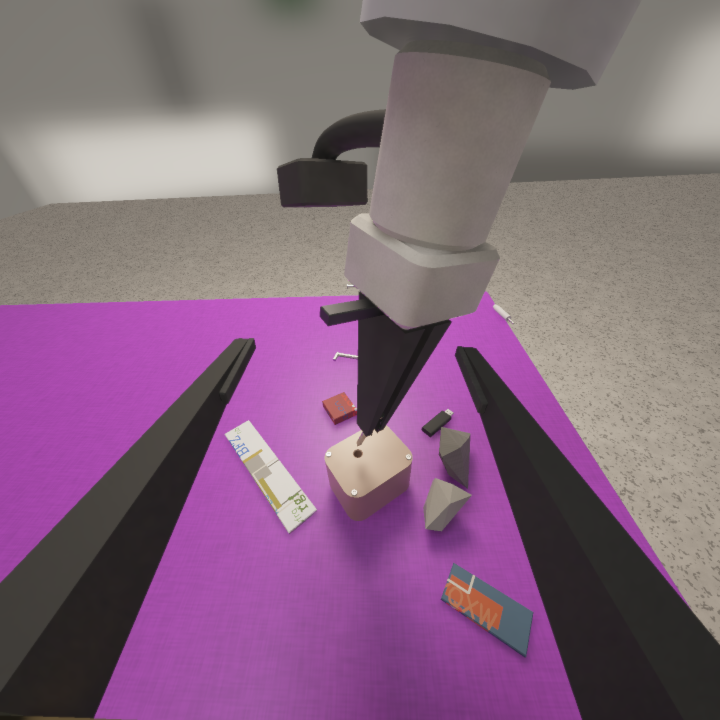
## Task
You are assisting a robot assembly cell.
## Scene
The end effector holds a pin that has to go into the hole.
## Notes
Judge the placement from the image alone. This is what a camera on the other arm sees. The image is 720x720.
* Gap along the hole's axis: 10.6 mm
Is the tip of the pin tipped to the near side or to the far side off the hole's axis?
Far side
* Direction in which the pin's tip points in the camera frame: [-0.25, 0.63, 0.74]
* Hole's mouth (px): (357, 453)
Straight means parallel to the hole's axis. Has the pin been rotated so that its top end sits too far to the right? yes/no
yes
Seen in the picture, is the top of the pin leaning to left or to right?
right
